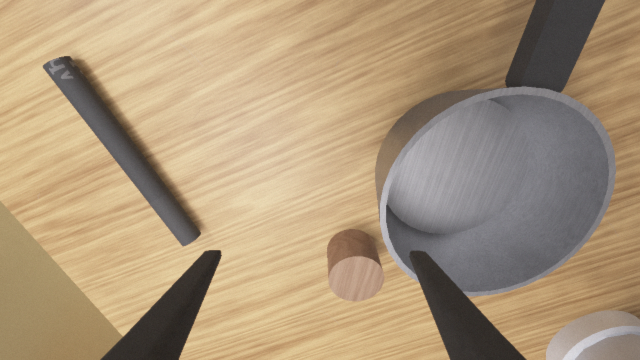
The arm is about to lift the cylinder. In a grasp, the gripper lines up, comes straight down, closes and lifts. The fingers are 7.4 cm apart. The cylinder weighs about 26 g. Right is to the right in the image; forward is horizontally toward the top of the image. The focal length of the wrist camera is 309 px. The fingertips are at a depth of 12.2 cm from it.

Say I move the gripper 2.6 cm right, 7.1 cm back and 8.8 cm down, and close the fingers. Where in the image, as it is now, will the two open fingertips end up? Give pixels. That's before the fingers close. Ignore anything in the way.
(302, 262) and (401, 263)

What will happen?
It's held firmly, and lifts cleanly.

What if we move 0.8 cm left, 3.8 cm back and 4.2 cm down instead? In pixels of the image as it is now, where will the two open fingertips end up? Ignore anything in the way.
(237, 265) and (367, 266)

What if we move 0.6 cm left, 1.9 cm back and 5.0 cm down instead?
(239, 228) and (370, 229)

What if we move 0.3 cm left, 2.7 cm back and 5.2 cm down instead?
(247, 238) and (374, 239)

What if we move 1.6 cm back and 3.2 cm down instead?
(244, 242) and (389, 242)

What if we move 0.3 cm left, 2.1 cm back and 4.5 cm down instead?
(244, 236) and (377, 237)

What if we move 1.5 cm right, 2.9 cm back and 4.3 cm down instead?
(277, 250) and (409, 251)
